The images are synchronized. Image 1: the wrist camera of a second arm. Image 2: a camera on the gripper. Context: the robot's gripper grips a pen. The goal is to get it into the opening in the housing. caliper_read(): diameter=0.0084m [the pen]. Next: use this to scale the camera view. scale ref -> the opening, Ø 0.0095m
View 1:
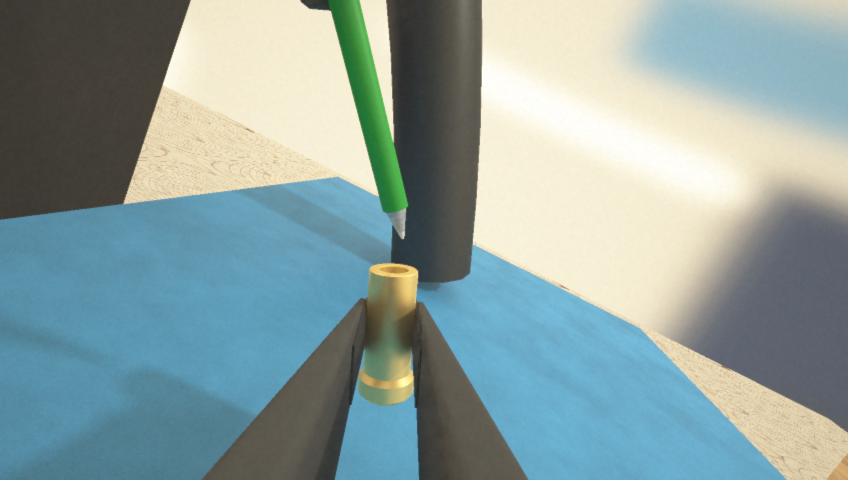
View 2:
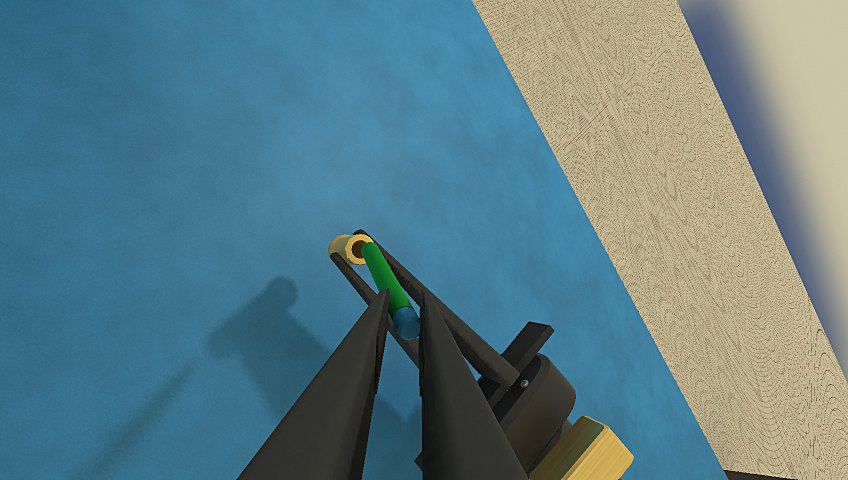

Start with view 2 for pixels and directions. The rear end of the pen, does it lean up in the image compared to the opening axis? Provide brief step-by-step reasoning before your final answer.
Leading end at [366, 243]
50 mm back along its center line: [386, 282]
If it were straight, that would be at [397, 239]
The difference has a component of 43.0 px down in the image
At about 2.51 px/mm, that's 43.0 / 2.51 = 17.1 mm
Its rear end leans asin(17.1 / 50) = 20° that way, so its leading end points up in the image
Answer: no

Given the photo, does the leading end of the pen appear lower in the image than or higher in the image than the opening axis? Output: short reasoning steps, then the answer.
Leading end at [366, 243], opening at [360, 249]
Gap along the axis ≈ 10.2 mm
Pushed straight in, it lands at [361, 243]
Its miss has a component of 5.9 px up in the image
Scale that way ≈ 1.91 px/mm
Offset = 5.9 / 1.91 = 3.1 mm
Answer: higher

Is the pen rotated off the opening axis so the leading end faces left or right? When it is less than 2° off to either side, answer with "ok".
right

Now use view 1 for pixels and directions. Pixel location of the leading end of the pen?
[402, 238]

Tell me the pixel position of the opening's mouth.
[393, 269]

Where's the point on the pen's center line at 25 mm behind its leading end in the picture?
[384, 166]

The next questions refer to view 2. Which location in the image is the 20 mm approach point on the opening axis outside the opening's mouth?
[370, 248]

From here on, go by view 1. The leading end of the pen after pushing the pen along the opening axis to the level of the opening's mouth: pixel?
[400, 268]

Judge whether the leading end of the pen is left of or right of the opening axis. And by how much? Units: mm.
2.3 mm right

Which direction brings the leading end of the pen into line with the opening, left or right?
left

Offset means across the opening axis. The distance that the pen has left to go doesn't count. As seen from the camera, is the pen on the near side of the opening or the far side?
far

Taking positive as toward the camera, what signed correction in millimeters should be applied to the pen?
+2.1 mm
